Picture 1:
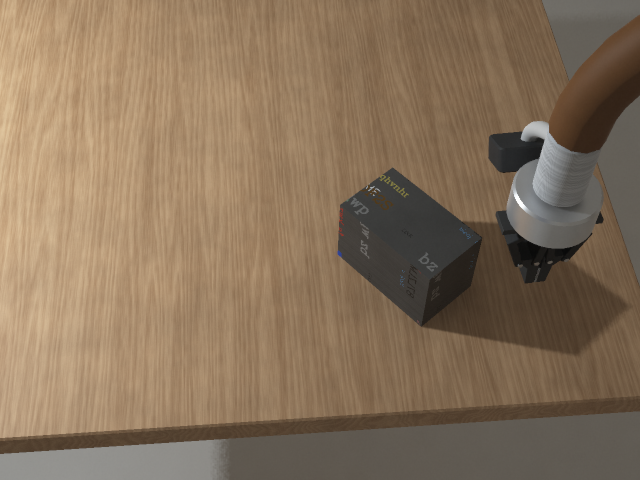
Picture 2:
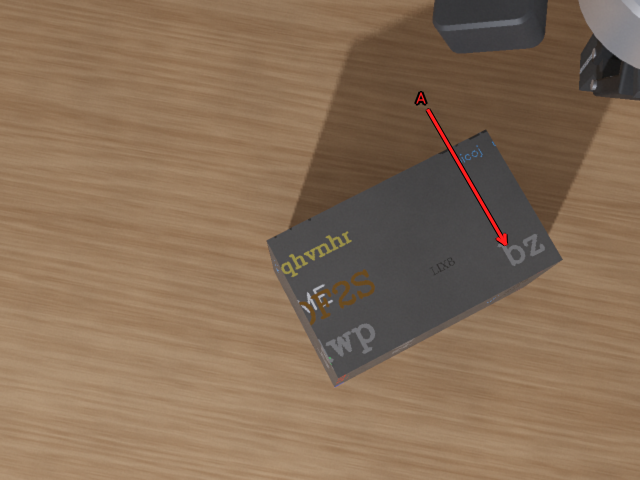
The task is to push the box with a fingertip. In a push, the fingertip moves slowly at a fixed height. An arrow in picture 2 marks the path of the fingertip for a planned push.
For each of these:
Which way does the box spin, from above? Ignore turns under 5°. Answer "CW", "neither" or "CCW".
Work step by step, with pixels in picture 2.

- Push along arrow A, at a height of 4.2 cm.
Center of mass: [405, 265]
Path: [428, 110] to [505, 243]
Looking along the push, its line passes 5.1 cm left of the center of mass.
Pushing on the left turns it clockwise.
Answer: CW
